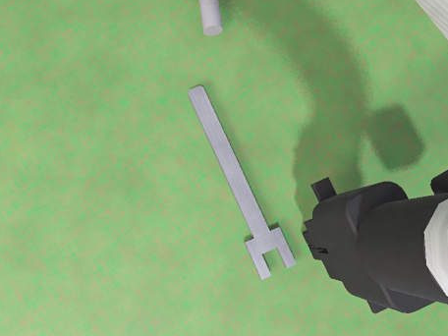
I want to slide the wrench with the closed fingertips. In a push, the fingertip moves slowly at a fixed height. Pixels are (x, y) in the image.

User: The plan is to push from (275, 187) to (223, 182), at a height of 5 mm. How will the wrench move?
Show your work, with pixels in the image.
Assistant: In the image, it goes mostly left.
The center of mass is at (238, 185).
The push's line passes through the center of mass.
Pushing left, through the center of mass, slides it with almost no turn.
Answer: It slides along with almost no turn.
